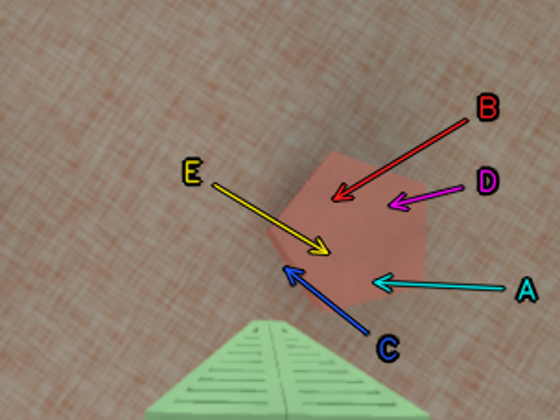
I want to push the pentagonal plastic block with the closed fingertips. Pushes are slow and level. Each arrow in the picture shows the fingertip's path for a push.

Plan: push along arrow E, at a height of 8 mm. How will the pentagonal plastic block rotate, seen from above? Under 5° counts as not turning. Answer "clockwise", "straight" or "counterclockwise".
counterclockwise
